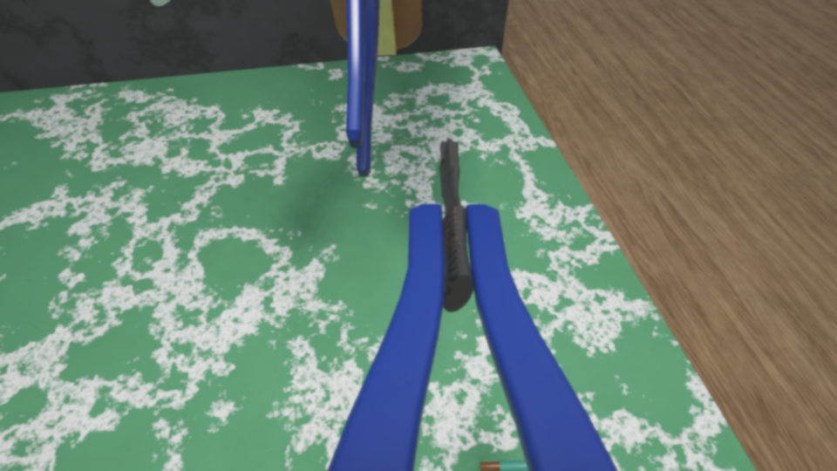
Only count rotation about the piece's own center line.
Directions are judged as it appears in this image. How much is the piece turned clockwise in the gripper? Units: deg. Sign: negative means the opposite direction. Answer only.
14
